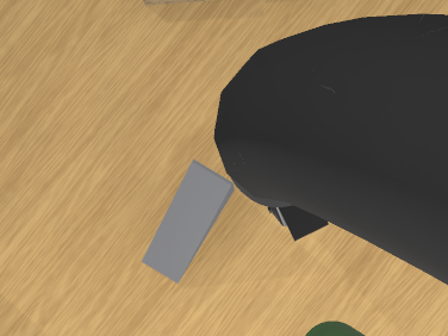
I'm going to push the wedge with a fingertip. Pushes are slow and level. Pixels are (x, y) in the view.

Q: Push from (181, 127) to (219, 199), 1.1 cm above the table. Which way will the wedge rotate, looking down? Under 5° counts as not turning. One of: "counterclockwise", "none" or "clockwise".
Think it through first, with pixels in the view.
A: In the view, it goes mostly down.
The center of mass is at (194, 210).
The push's line passes right of the center of mass.
Pushing down, right of the center of mass, turns it clockwise.
Answer: clockwise
